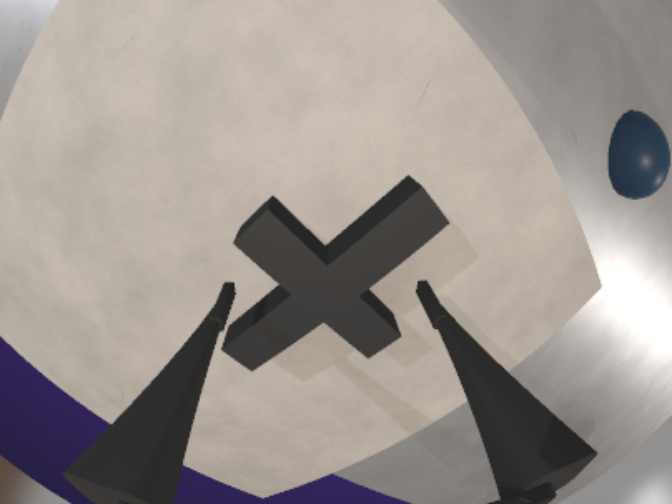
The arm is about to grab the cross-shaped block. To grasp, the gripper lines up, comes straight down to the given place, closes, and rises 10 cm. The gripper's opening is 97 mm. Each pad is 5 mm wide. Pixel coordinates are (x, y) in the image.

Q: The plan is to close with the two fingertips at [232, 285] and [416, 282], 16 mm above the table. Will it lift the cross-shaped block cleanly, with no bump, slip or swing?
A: Yes
